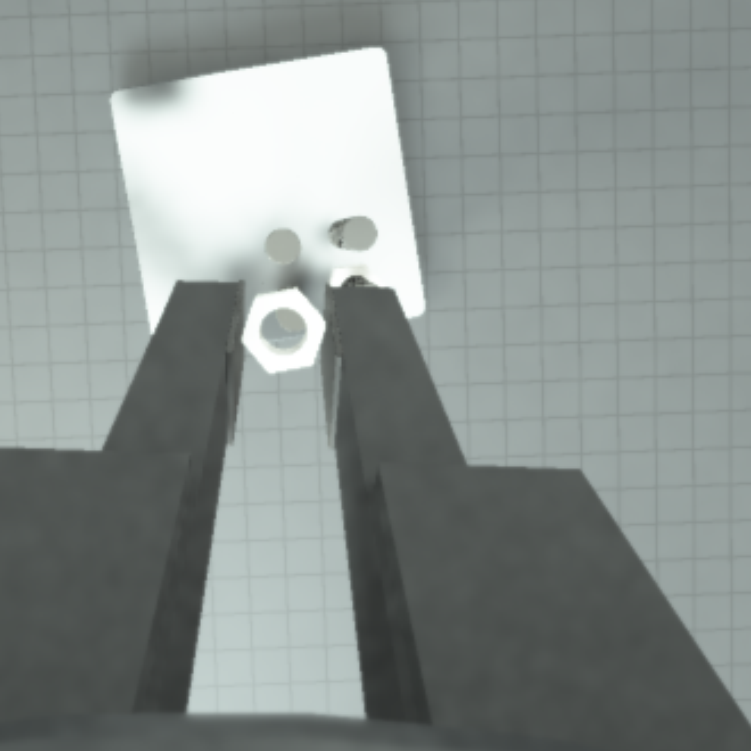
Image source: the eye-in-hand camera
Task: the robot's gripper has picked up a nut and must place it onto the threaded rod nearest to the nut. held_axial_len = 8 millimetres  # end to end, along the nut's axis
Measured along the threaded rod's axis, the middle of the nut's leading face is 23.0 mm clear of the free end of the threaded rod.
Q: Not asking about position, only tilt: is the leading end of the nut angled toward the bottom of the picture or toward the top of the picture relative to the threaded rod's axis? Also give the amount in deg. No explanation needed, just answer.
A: 1° down
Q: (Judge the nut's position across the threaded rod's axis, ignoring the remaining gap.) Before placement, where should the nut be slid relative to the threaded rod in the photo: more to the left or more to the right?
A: It should be slid more to the right.
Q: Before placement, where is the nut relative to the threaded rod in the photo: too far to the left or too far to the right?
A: It's too far to the left.
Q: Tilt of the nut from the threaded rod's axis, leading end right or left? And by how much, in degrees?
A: 1° right
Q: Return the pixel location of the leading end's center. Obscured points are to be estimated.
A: (283, 325)
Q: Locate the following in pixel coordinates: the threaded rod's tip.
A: (294, 314)
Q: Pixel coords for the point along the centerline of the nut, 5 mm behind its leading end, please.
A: (283, 329)
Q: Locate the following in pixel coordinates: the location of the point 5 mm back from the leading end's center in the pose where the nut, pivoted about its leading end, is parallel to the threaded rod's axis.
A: (284, 329)
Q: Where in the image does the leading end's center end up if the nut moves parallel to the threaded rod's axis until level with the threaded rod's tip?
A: (281, 311)
